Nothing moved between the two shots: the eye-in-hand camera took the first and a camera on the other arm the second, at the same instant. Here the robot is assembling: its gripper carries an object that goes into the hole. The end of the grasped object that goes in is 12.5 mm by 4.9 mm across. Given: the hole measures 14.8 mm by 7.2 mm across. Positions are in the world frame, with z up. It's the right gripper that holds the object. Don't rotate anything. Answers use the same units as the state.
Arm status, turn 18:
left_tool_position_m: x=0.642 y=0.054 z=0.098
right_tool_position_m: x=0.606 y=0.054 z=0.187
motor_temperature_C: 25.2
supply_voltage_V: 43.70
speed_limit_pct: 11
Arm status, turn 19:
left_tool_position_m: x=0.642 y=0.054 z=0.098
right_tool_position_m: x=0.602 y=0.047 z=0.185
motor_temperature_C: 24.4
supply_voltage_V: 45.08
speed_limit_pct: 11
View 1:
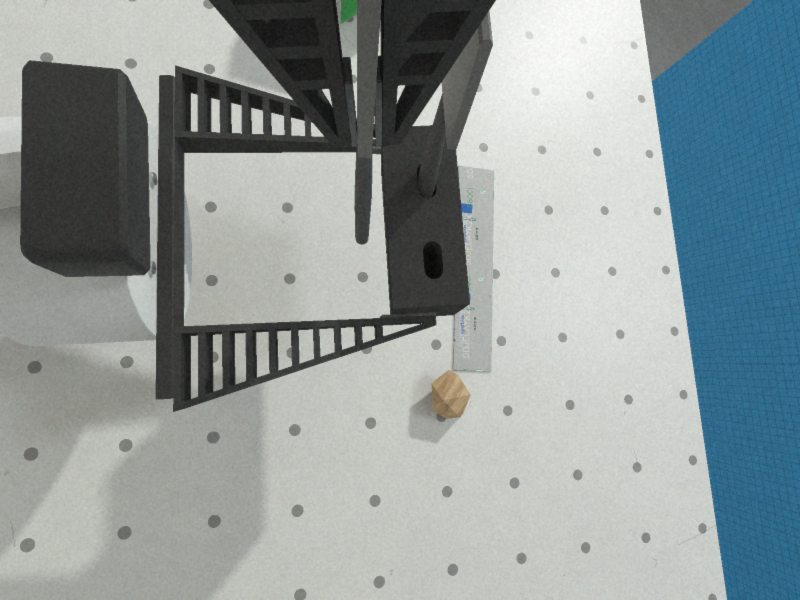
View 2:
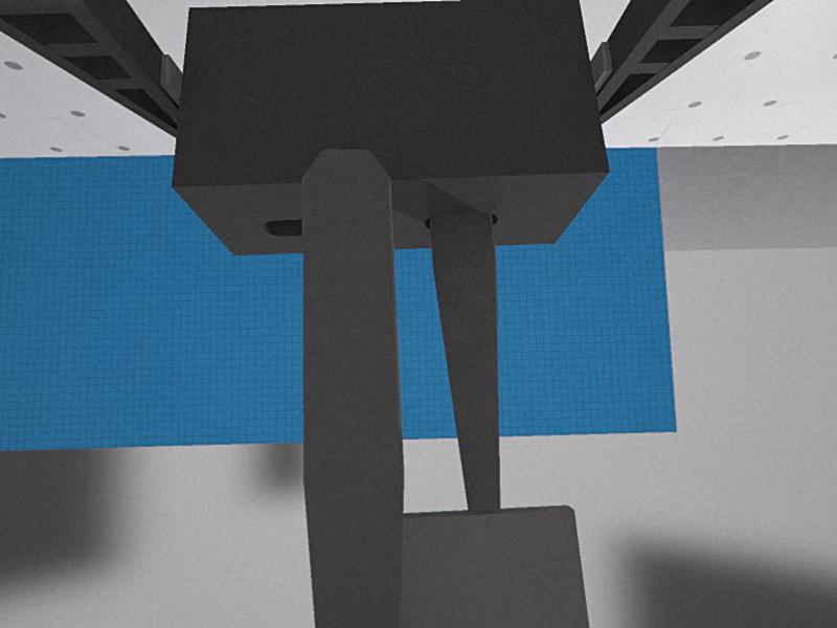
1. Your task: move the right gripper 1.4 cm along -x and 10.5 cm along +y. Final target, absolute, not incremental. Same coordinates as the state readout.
x=0.588 y=0.152 z=0.185

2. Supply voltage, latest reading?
45.08 V

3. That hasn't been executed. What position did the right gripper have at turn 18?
x=0.606 y=0.054 z=0.187
